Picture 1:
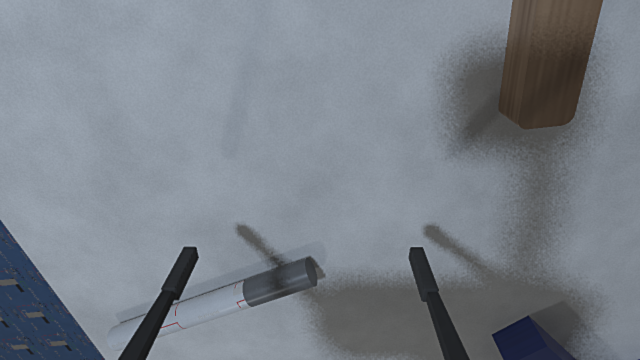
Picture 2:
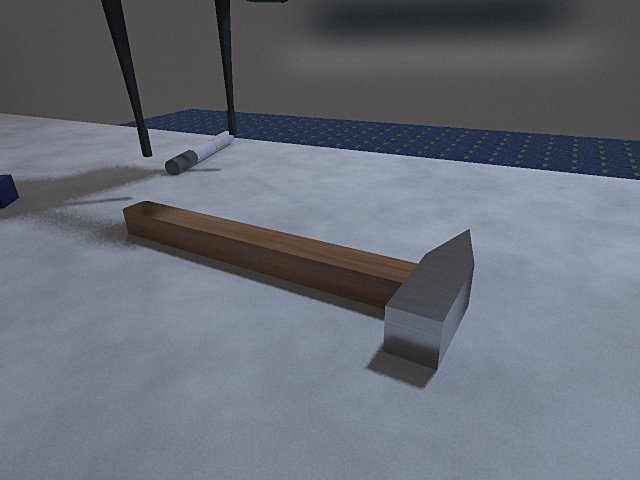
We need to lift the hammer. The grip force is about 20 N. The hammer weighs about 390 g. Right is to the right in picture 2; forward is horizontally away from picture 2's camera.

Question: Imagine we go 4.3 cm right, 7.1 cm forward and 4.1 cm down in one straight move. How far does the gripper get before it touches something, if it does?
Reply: About 8.2 cm
